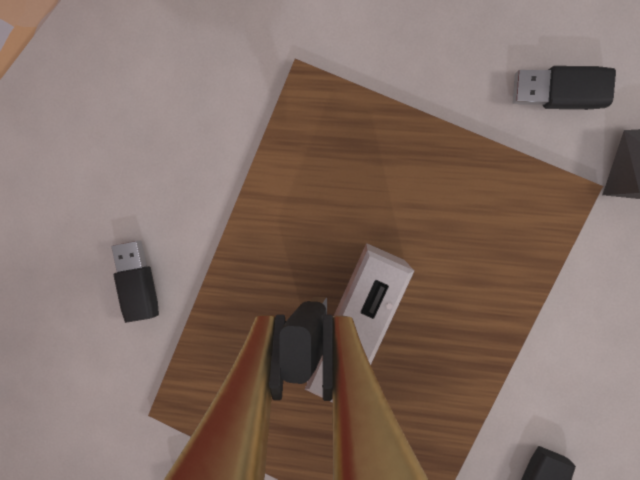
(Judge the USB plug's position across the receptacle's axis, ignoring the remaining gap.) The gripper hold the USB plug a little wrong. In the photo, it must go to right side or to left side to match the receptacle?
Right side

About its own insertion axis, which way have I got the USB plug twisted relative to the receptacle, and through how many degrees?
Counterclockwise, through 23 degrees.

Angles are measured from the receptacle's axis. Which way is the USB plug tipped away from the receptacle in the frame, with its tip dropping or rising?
rising

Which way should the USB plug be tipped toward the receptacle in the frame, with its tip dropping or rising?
dropping

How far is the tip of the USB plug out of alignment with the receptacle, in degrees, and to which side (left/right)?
4 degrees, right

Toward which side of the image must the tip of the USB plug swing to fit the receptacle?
Left

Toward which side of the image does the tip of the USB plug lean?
Right

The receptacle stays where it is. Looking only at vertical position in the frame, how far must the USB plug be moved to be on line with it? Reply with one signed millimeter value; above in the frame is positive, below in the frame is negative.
+3.9 mm
